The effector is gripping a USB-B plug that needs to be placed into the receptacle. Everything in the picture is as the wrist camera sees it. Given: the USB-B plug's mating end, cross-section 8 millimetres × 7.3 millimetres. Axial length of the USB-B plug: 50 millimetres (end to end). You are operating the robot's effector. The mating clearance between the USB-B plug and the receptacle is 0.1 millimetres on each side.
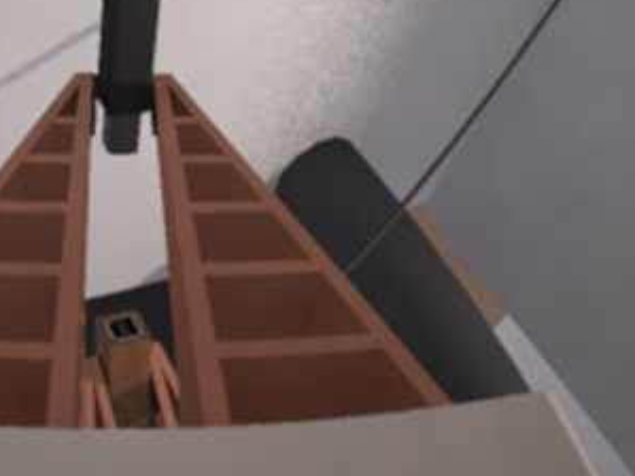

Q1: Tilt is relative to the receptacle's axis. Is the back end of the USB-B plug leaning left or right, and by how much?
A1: Right, 3.4°
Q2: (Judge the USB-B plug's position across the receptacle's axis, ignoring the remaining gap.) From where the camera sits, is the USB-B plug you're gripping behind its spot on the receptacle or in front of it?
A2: Behind
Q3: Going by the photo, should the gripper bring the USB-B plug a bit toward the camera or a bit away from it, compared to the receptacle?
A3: A bit toward the camera, 8 mm.
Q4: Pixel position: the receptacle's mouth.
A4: (123, 327)
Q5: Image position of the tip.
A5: (118, 147)
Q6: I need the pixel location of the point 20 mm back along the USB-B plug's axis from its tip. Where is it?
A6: (124, 75)
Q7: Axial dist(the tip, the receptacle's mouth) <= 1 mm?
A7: no
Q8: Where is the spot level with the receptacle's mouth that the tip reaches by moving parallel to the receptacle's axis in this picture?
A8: (117, 307)
